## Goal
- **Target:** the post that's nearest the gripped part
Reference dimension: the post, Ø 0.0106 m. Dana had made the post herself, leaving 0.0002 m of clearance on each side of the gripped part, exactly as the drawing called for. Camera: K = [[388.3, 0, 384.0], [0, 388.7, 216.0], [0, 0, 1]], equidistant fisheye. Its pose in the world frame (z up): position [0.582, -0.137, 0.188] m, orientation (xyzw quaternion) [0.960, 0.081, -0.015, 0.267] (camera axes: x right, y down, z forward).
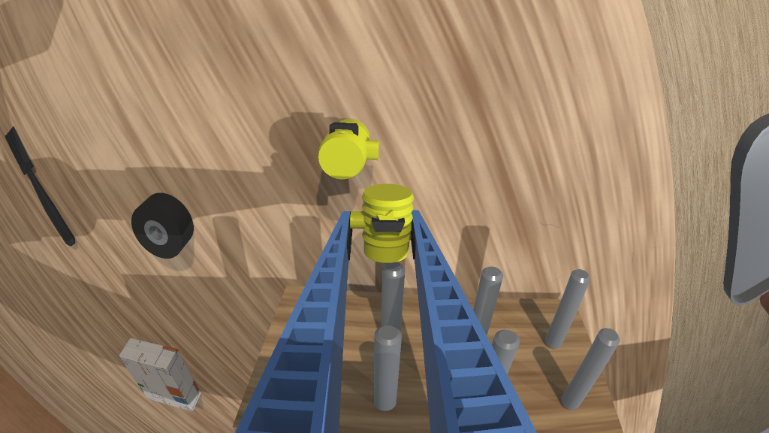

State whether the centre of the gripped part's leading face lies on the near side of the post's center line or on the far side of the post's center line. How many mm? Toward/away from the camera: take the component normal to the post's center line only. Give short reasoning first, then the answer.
Leading end at (386, 251), post at (393, 266)
Gap along the axis ≈ 7.4 mm
Pushed straight on, it lands at (386, 264)
Its miss has a component of 1.4 px to the far side
Scale that way ≈ 1.33 px/mm
Offset = 1.4 / 1.33 = 1.1 mm
Answer: far side, 1.1 mm
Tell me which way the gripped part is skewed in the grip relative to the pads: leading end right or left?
left
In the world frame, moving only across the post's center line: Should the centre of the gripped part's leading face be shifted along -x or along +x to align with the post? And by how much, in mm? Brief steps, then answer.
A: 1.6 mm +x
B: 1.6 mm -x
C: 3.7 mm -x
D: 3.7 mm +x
Move right ≈ 3.7 mm, along [0.99, 0.13, -0.04]
Move to the far side ≈ -1.1 mm, along [-0.04, 0.00, -1.00]
x: 3.7 × 0.99 + -1.1 × -0.04 = 3.7 mm
Answer: D
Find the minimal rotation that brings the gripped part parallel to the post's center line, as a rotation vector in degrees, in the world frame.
[6, 1, -1]
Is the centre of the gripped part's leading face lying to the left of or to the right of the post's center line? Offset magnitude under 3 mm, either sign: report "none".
left
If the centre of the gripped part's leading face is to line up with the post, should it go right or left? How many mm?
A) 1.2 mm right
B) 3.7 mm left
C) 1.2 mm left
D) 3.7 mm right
D
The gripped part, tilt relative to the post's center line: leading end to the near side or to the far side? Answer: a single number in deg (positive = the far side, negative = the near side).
-6
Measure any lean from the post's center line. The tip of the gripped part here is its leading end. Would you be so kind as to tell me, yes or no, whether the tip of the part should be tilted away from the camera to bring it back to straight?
Yes
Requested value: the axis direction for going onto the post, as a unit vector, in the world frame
[0.13, -0.99, 0.00]
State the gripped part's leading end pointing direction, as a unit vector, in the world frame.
[0.13, -0.98, 0.11]
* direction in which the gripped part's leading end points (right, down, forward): [-0.02, 0.91, 0.42]
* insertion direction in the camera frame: [-0.02, 0.86, 0.51]
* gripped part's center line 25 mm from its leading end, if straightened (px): (387, 203)
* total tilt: 6°
